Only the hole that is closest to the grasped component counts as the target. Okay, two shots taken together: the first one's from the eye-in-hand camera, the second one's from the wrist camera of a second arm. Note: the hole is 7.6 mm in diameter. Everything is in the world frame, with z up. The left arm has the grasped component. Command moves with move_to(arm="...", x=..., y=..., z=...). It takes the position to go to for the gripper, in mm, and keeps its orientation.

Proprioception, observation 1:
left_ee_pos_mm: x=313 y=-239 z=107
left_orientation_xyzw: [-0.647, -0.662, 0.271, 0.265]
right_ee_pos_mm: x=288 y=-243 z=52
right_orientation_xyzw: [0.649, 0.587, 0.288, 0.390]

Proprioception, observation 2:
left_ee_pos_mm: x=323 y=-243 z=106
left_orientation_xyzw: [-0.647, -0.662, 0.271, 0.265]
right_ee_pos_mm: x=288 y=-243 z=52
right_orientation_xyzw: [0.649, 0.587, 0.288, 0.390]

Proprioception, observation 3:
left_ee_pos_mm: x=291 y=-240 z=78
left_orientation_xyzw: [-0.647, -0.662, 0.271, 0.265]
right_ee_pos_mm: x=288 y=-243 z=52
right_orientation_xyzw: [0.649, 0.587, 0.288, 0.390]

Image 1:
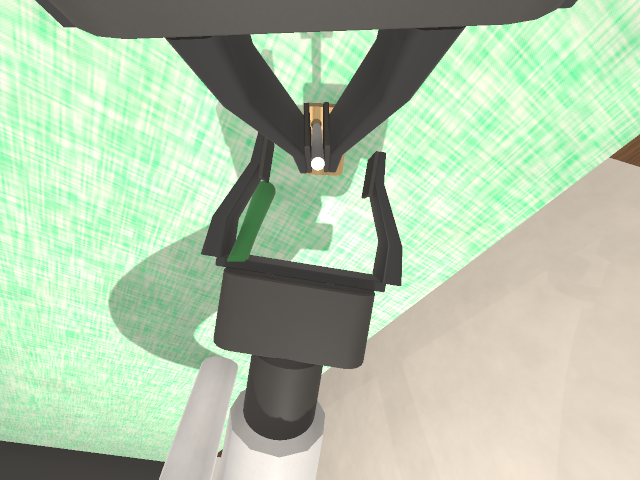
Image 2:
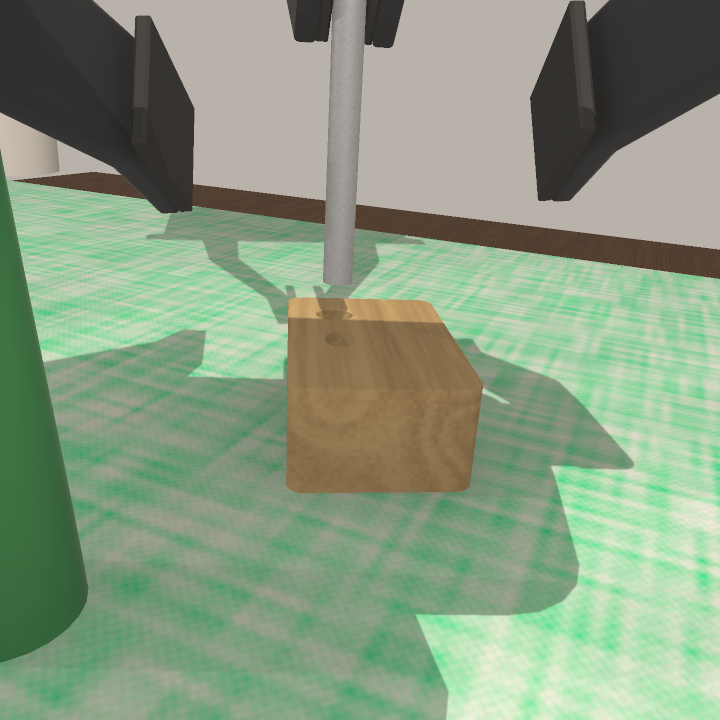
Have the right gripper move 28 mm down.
move_to(arm="right", x=288, y=-243, z=24)

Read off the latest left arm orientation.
[-0.647, -0.662, 0.271, 0.265]

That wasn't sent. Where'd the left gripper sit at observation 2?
x=323 y=-243 z=106
